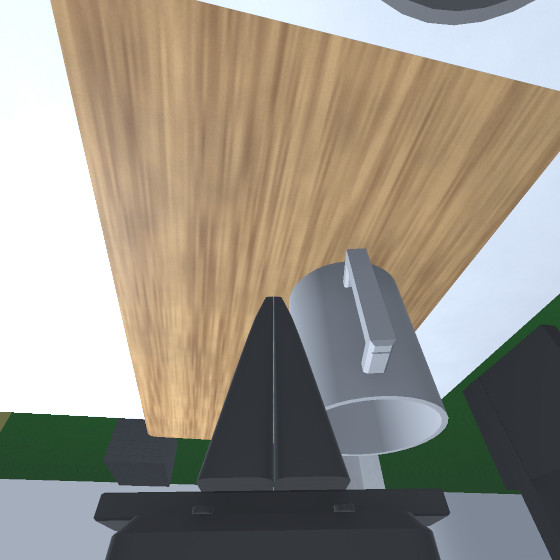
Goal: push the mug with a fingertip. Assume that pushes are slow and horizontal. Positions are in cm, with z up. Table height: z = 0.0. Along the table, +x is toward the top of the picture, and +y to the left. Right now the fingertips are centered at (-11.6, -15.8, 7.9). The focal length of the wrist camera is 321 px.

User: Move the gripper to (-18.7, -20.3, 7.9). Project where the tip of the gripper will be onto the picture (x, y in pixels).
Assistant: (351, 380)

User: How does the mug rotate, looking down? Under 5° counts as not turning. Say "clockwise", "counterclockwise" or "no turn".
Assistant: no turn
